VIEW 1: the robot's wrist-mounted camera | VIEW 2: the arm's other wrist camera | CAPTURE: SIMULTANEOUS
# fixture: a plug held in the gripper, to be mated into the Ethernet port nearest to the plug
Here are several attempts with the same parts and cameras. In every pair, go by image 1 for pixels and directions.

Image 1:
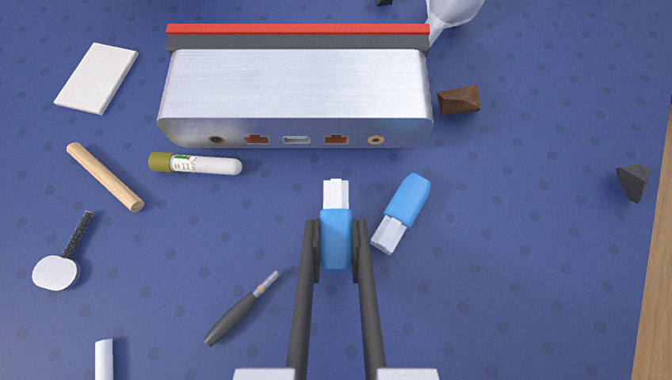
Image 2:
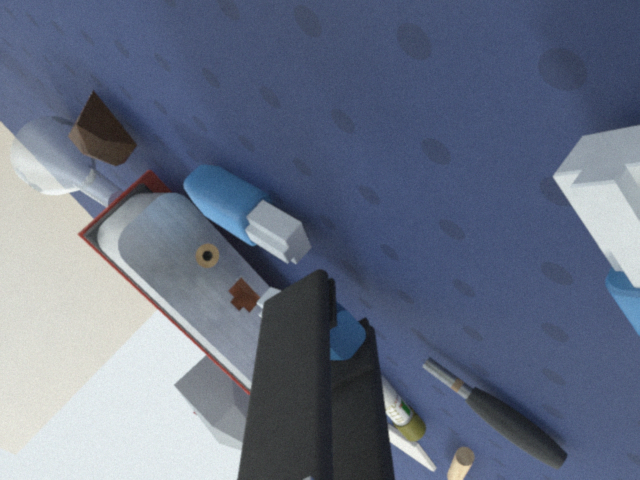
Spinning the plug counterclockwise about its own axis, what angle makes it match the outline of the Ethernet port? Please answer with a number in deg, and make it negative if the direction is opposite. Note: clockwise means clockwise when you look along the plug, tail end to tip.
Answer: 0
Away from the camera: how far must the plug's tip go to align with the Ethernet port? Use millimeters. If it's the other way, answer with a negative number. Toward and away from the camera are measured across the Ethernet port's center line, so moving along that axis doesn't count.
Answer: 0
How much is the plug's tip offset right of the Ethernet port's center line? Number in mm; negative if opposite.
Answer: 0
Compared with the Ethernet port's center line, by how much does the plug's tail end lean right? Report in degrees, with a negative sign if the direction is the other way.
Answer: 0
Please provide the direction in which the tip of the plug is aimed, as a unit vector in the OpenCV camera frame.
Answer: [0.00, -0.93, 0.37]

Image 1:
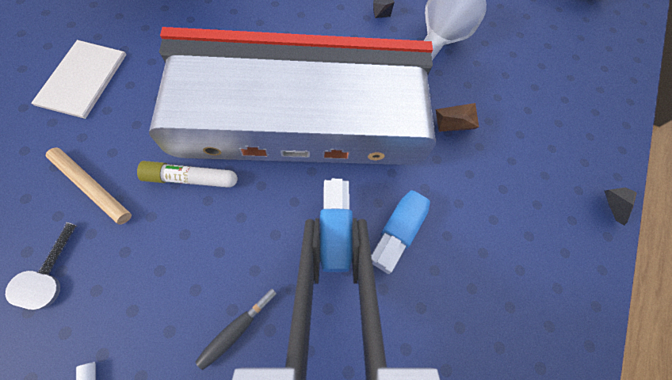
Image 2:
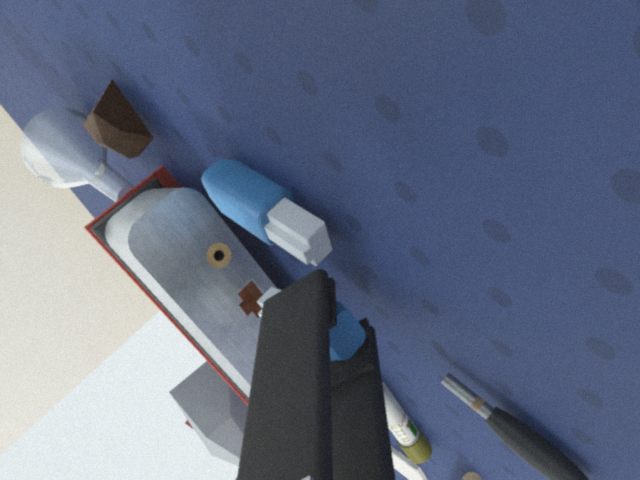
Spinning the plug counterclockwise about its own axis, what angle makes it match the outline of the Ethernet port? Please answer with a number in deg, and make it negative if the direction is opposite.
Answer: 0
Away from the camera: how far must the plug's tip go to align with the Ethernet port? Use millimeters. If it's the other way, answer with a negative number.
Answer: 0
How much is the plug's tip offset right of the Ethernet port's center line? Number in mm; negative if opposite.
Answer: 0
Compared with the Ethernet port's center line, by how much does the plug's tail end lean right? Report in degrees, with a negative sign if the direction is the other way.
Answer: 0
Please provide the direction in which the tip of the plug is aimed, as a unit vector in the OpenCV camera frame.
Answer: [0.00, -0.93, 0.37]

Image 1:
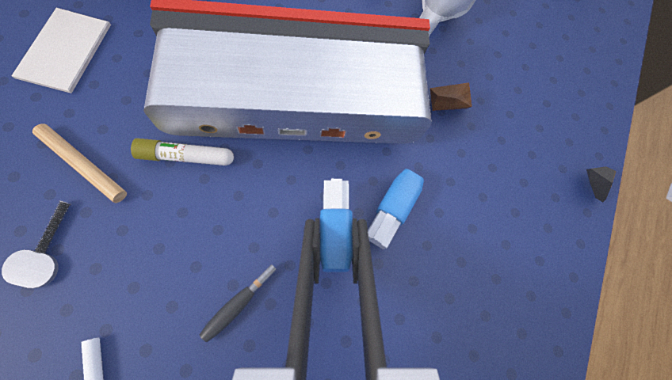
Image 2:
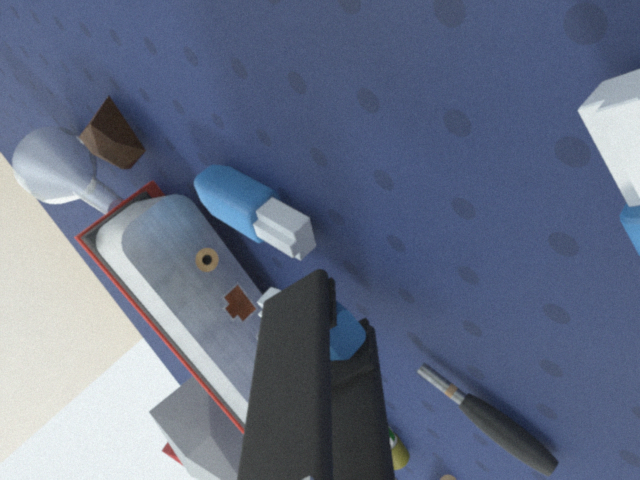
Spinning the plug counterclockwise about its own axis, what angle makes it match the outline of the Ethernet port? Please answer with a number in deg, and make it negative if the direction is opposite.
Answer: -4
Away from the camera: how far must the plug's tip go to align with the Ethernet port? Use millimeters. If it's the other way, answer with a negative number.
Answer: -1
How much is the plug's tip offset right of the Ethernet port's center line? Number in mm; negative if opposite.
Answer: 1
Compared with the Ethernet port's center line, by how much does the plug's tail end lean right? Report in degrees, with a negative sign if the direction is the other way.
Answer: -1
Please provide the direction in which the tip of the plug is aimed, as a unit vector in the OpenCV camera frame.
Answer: [0.00, -0.93, 0.37]

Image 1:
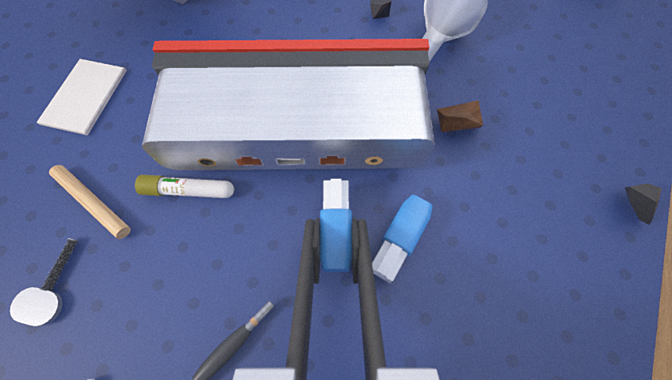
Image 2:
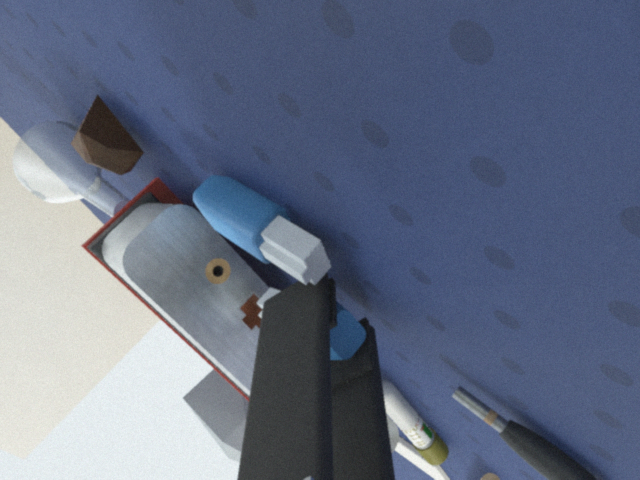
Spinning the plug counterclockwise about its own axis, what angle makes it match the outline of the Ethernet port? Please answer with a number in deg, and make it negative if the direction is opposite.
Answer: 0
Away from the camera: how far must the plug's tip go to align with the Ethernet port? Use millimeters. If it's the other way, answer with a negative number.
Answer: -3
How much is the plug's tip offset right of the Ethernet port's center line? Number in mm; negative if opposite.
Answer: 2
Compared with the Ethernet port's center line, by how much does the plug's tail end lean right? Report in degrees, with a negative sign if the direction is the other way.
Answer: -1
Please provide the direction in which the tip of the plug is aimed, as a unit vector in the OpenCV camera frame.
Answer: [0.00, -0.93, 0.37]

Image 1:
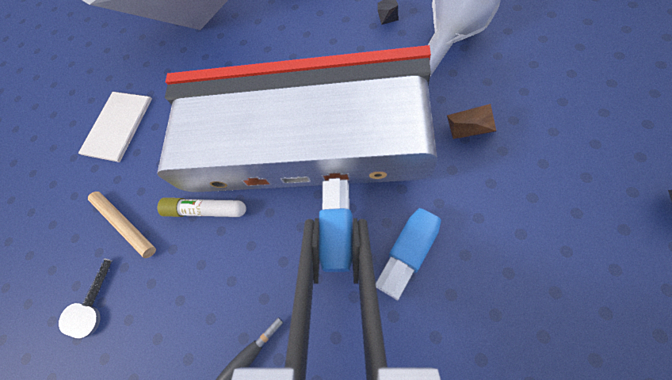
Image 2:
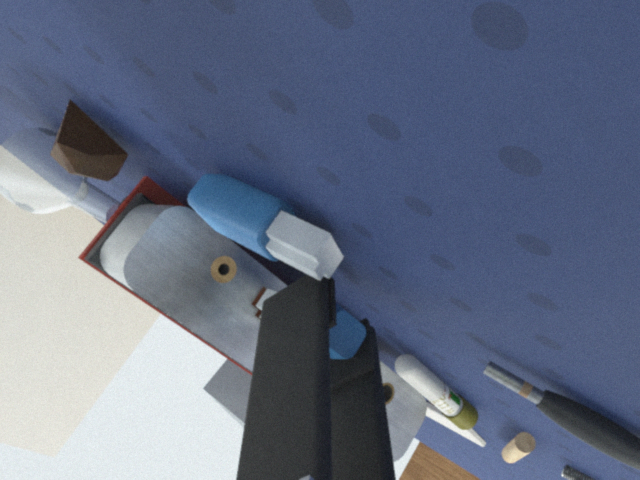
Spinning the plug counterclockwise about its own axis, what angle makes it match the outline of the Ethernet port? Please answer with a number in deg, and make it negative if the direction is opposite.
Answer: 0
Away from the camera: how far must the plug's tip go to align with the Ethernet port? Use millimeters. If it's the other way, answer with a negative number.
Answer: 0
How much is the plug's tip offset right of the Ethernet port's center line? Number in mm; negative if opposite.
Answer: 0
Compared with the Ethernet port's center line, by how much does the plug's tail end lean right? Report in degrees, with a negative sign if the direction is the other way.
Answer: 0
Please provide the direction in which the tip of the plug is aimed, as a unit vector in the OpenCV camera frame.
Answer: [0.00, -0.93, 0.37]

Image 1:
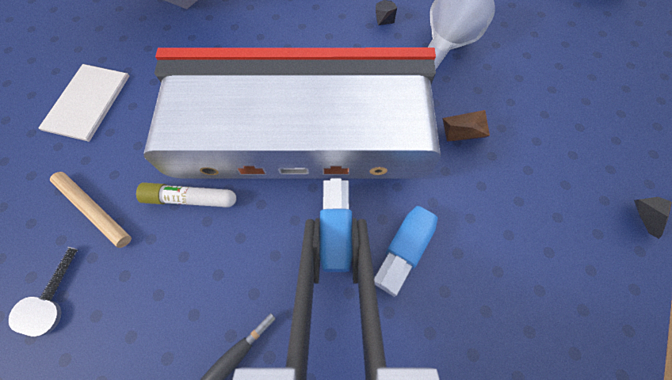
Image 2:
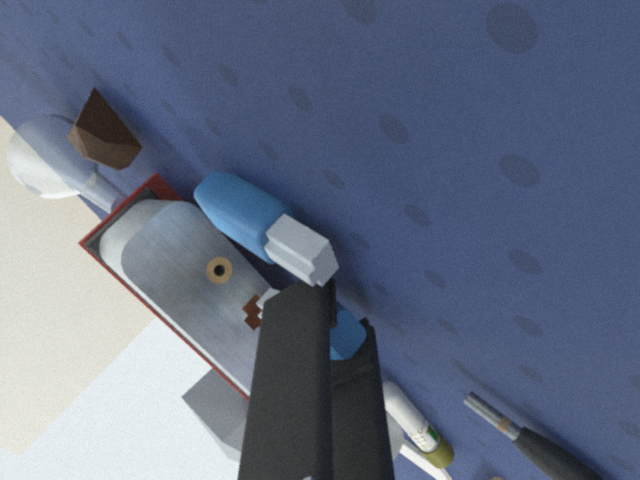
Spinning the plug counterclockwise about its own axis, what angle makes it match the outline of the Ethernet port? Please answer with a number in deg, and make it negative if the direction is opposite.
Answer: 0
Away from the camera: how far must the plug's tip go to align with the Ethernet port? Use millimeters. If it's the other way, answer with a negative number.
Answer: -4
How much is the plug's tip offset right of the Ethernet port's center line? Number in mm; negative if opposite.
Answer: 0
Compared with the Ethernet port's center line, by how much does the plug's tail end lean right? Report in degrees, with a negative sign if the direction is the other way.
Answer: 0
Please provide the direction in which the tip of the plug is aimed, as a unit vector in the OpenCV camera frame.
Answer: [0.00, -0.93, 0.36]
